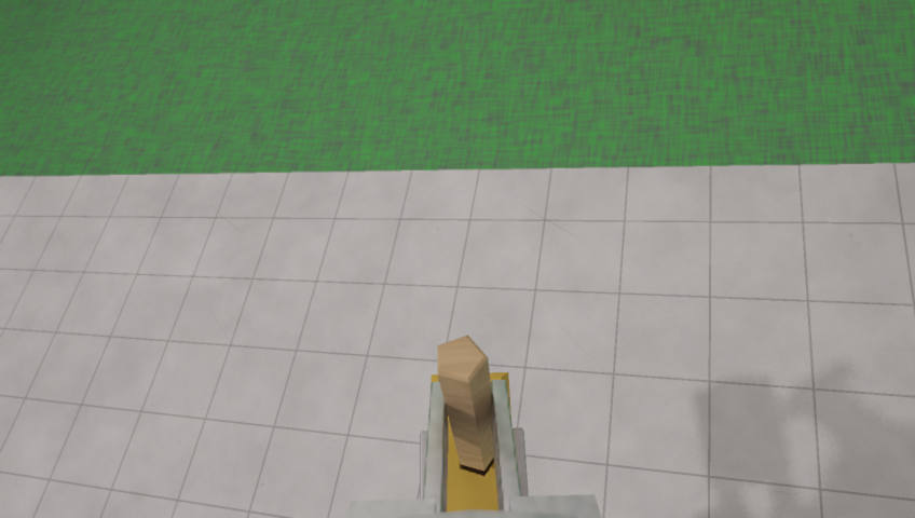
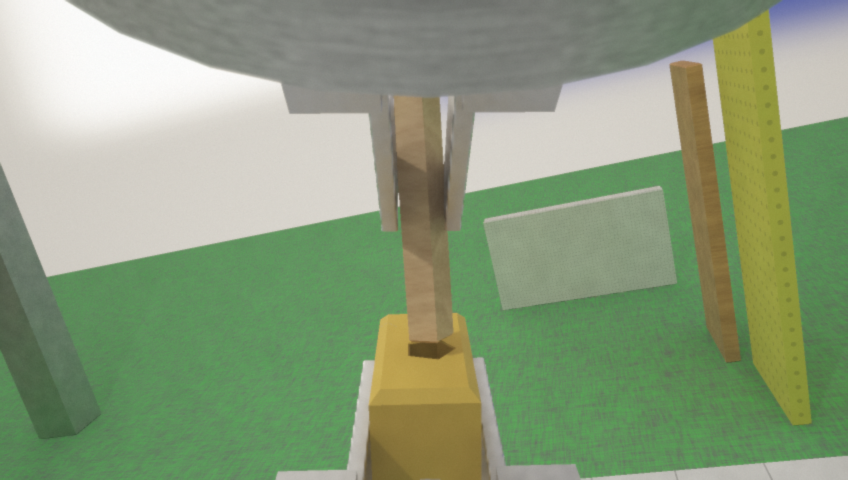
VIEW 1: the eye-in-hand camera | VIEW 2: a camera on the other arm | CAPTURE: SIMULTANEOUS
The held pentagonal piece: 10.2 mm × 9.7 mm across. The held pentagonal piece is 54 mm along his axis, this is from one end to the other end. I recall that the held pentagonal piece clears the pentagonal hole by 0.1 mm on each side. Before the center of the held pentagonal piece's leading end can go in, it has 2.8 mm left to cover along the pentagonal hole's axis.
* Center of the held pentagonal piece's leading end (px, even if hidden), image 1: [477, 452]
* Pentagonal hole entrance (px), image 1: [477, 455]
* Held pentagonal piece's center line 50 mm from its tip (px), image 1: [461, 367]
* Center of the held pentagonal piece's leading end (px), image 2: [429, 336]
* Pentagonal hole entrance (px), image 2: [429, 348]
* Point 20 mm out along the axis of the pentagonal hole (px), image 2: [427, 261]
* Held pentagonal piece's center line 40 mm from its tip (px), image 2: [417, 153]
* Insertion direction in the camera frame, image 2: [0.03, 0.97, 0.26]
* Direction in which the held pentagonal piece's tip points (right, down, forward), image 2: [0.07, 0.98, 0.18]
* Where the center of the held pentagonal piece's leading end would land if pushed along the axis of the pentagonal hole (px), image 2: [429, 348]
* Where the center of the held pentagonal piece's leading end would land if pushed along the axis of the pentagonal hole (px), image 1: [477, 454]
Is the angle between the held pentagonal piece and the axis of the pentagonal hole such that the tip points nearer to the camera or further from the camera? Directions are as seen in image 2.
Nearer
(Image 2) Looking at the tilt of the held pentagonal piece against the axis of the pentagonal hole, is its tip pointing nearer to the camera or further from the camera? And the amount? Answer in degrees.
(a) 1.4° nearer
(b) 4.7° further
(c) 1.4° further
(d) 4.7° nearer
d
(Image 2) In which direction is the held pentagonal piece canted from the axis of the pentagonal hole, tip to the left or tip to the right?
Right
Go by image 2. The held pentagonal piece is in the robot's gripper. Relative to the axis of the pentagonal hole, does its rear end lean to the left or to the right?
Left
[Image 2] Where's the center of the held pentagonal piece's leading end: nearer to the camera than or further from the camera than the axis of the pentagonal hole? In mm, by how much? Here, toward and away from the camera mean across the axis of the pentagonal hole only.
Further, 0.1 mm
